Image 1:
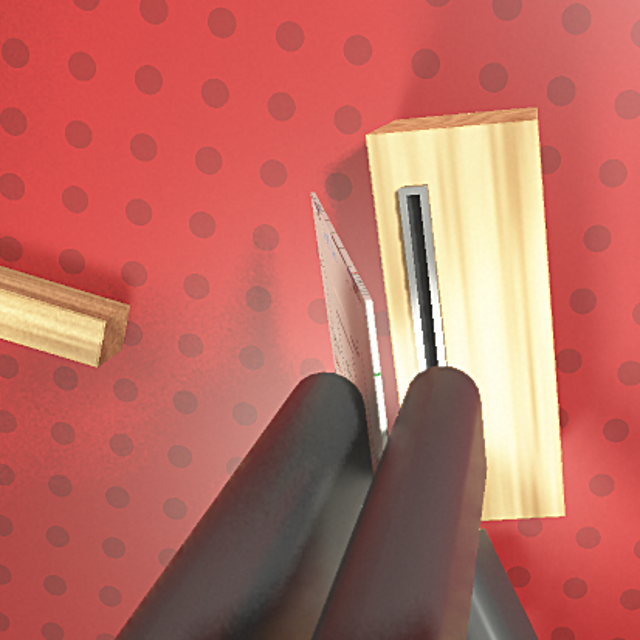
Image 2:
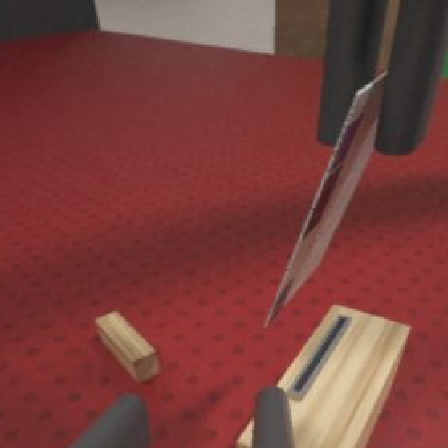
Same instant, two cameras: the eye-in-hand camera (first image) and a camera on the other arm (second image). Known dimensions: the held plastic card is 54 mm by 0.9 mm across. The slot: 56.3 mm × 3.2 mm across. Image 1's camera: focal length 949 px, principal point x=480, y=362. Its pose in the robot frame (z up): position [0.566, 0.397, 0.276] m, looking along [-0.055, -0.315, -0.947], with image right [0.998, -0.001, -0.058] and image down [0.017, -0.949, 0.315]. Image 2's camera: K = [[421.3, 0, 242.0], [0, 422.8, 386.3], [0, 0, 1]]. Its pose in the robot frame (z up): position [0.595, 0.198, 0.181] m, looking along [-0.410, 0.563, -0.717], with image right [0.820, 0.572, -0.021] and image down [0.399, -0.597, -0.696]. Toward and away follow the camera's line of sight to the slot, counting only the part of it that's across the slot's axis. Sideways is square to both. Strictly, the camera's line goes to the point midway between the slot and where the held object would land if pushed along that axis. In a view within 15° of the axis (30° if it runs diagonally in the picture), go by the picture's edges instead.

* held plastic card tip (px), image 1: x=329, y=313
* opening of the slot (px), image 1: x=426, y=310
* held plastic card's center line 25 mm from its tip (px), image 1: x=341, y=349
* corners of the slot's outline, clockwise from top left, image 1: x=406, y=195, x=419, y=194, x=444, y=417, x=431, y=418
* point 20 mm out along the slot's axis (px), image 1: x=416, y=334
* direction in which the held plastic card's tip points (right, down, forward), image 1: [-0.25, -0.33, 0.91]
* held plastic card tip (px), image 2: x=294, y=292
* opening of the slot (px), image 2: x=322, y=350
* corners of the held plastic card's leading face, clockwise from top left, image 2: x=317, y=263, x=319, y=264, x=267, y=326, x=265, y=325
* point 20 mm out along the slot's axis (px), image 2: x=327, y=314
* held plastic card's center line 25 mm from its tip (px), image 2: x=314, y=246
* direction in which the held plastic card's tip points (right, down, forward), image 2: [-0.21, 0.53, 0.82]
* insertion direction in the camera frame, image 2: [0.02, 0.70, 0.72]
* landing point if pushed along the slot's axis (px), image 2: x=291, y=330
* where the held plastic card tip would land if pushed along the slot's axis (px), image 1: x=347, y=290
